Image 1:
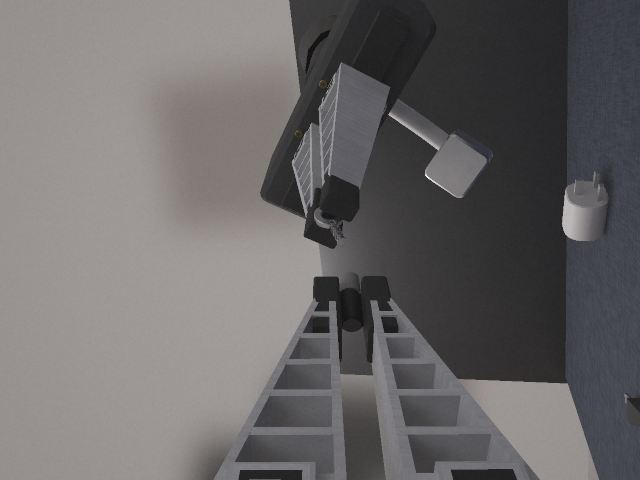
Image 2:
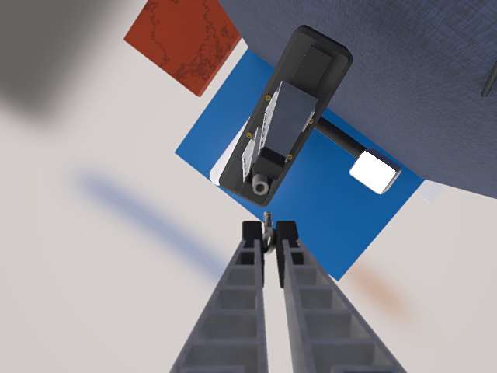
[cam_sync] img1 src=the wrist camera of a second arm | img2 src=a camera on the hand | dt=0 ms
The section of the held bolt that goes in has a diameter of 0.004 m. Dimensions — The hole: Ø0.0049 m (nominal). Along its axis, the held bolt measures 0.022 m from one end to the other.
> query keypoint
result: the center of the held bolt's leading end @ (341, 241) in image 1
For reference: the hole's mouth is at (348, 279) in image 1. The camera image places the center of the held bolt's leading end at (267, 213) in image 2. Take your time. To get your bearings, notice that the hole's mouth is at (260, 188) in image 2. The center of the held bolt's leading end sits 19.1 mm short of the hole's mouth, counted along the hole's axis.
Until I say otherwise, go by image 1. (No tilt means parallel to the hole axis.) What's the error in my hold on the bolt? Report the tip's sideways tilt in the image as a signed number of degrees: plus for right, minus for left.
18°
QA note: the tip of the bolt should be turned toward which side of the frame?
Left
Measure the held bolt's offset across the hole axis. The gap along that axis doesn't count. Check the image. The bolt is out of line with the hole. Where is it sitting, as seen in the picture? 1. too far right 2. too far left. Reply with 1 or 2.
2
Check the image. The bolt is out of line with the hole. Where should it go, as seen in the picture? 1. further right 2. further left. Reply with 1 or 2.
1
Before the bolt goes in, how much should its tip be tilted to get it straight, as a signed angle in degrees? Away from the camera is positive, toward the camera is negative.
-11°
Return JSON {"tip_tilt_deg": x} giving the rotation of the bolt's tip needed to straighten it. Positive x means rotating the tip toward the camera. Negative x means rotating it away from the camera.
{"tip_tilt_deg": 11}
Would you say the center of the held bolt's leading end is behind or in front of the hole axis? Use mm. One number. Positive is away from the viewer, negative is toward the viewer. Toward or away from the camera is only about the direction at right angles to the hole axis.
-4
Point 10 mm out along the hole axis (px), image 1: (347, 263)
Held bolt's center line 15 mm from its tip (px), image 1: (329, 217)
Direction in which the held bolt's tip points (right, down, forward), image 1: [0.32, 0.68, -0.66]
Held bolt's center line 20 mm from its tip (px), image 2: (269, 248)
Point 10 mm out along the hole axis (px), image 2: (261, 197)
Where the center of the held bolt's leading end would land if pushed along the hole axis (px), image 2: (265, 194)
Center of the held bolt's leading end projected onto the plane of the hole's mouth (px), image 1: (343, 271)
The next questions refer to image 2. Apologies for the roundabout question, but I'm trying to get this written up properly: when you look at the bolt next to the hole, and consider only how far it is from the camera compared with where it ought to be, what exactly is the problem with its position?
It's too far from the camera
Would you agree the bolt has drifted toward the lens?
No
